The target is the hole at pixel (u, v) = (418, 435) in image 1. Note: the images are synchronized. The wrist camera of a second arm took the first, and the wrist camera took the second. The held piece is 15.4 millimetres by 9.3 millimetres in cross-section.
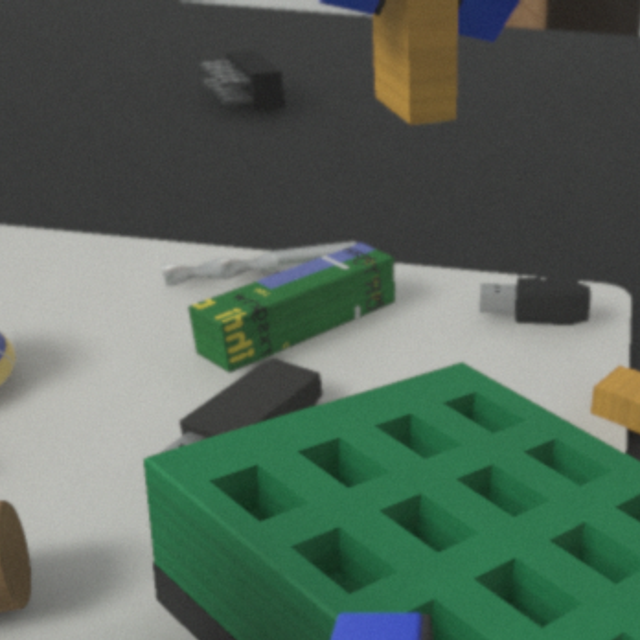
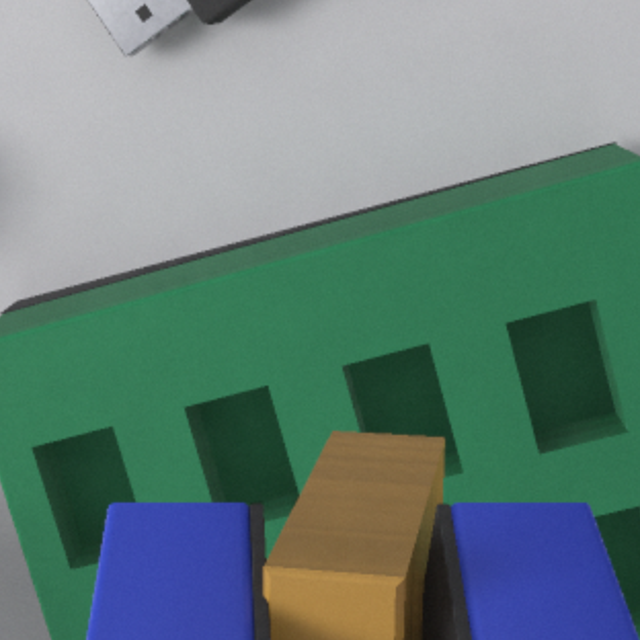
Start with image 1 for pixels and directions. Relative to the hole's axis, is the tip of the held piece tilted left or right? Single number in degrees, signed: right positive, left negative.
5
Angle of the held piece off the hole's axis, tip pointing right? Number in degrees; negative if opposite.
5
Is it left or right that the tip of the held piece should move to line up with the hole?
right
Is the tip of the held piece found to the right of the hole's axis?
no
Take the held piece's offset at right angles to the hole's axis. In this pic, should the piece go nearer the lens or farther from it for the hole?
Nearer
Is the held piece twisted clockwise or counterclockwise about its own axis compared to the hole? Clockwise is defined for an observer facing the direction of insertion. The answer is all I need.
clockwise
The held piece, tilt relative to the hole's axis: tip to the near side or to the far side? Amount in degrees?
far side, 6 degrees
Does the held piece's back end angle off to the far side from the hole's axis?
no
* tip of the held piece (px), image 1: (415, 110)
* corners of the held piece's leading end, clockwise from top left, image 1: (379, 100), (419, 96), (452, 120), (411, 125)
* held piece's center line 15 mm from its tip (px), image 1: (414, 21)
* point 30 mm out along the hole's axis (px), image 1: (429, 307)
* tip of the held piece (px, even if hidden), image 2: (387, 518)
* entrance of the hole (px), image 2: (402, 419)
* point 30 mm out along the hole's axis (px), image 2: (407, 485)
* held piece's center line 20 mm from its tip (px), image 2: (354, 613)
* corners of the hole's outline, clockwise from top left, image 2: (341, 365), (428, 343), (463, 472), (377, 494)
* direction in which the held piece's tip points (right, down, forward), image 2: [0.24, -0.28, 0.93]
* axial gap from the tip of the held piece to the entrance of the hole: 65.9 mm
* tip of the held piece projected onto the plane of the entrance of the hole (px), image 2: (382, 362)
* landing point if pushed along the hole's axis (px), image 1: (393, 421)
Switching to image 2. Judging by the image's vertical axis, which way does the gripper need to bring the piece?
Down
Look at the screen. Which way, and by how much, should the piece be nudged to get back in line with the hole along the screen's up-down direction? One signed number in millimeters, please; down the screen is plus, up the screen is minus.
+7.3 mm
